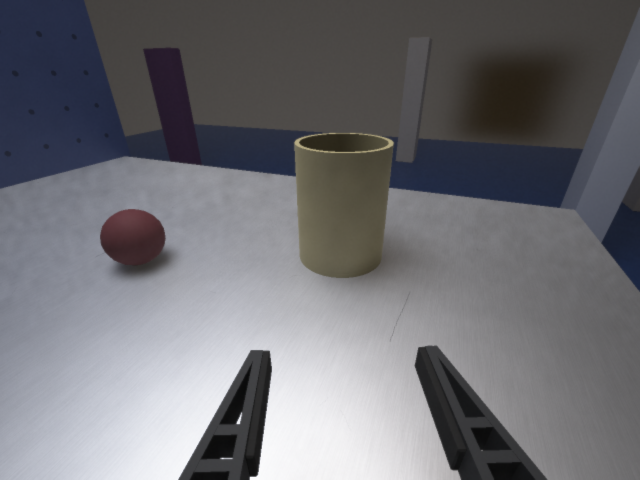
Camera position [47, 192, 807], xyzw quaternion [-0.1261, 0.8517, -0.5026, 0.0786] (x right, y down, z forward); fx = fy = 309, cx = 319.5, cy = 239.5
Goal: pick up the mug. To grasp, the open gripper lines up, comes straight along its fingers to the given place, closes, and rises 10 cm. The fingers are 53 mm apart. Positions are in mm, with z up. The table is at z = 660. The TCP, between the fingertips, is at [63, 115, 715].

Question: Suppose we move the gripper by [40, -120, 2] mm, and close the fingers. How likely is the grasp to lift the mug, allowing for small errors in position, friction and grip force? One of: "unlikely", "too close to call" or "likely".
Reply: unlikely

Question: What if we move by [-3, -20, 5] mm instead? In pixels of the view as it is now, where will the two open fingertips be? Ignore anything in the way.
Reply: [297, 313] and [427, 310]

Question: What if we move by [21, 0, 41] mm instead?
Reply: [198, 254] and [364, 250]
